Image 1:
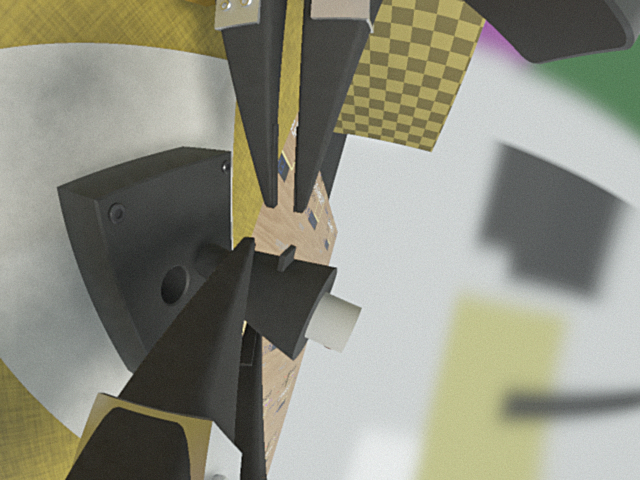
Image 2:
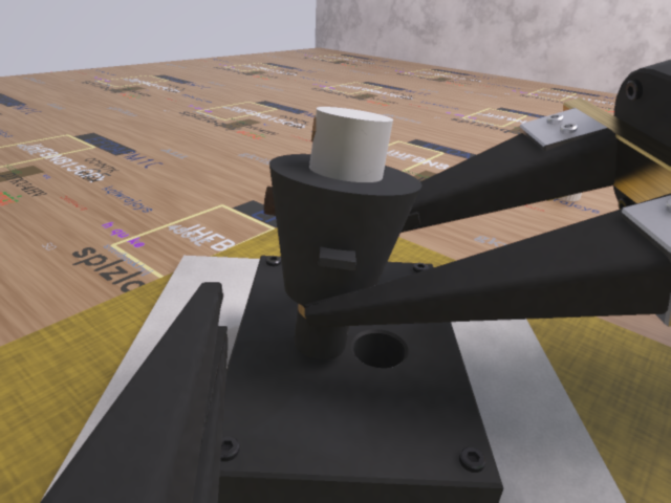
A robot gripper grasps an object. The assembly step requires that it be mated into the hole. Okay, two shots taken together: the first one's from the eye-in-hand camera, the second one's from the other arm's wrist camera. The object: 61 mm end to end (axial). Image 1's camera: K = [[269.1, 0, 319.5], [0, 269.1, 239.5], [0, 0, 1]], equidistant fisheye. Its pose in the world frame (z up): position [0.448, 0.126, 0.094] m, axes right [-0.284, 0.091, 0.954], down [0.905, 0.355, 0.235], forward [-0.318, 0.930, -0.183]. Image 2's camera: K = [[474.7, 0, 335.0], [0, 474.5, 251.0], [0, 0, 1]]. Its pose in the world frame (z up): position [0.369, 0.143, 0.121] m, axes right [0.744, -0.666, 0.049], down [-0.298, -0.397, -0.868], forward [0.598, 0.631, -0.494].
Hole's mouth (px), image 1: (175, 285)
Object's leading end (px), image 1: (206, 258)
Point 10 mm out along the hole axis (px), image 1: (196, 294)
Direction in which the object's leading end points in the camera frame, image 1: [-0.90, -0.38, 0.20]
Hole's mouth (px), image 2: (379, 347)
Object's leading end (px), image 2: (319, 344)
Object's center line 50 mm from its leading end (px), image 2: (347, 162)
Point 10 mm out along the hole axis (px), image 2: (383, 319)
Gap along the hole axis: 3 mm
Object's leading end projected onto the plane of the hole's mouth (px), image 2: (319, 352)
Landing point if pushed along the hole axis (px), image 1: (201, 256)

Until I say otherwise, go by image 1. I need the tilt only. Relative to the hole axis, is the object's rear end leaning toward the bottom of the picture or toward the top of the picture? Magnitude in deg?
Down, 9°

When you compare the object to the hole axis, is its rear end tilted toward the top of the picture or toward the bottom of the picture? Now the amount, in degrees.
Down, 9°

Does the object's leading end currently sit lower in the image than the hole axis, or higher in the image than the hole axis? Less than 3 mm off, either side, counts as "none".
Higher

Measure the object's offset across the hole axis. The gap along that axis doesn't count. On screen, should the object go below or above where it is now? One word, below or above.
below

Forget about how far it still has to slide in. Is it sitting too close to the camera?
No
